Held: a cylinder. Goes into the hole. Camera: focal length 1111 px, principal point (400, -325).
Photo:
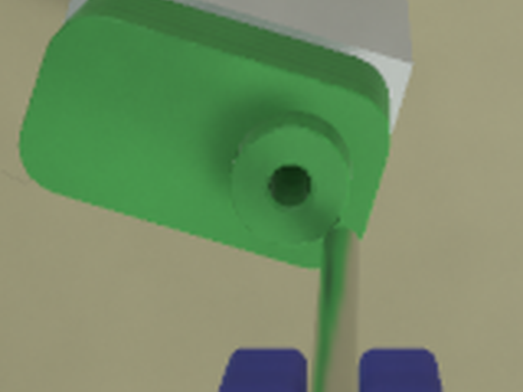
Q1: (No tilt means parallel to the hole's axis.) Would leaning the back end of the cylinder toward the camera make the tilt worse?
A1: Yes
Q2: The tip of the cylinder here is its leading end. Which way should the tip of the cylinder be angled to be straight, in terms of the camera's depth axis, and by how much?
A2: Toward the camera, 4°
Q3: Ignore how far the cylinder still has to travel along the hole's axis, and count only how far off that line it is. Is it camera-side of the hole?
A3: No.
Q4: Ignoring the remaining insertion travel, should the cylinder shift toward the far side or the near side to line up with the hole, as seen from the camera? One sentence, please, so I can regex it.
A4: It should shift toward the near side.
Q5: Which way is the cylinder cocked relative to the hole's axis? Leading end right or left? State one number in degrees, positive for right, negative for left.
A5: 0
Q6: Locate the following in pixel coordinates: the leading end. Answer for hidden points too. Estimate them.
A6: (340, 244)
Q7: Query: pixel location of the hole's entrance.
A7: (289, 187)
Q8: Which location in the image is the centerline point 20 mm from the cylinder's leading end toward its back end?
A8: (337, 303)
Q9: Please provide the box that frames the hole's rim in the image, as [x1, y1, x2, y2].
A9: [268, 166, 310, 208]
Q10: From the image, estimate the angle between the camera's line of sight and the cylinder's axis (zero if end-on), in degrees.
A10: 23°
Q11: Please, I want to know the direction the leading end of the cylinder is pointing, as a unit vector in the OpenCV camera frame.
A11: [-0.03, 0.07, 1.00]
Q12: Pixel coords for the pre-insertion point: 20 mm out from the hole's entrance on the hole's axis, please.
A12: (278, 248)
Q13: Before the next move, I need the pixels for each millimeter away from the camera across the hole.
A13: 6.0
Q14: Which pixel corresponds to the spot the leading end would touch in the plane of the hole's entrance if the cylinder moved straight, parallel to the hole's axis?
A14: (341, 240)
